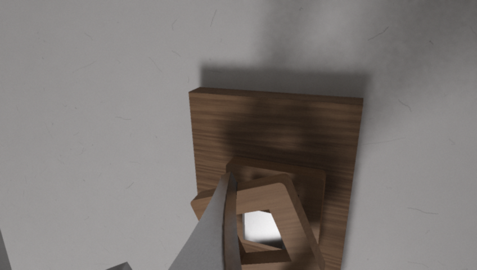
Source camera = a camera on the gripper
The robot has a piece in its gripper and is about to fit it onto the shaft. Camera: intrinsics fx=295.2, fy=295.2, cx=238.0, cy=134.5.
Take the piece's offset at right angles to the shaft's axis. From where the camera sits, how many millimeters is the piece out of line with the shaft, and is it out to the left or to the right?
2 mm, to the left

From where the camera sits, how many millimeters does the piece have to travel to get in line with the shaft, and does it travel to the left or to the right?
2 mm, to the right

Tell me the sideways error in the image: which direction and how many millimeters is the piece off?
Left, 2 mm

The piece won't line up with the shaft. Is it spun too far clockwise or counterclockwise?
It's spun 24° too far counterclockwise.

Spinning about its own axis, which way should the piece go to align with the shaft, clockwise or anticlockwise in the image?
It should go clockwise.

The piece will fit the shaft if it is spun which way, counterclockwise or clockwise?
clockwise
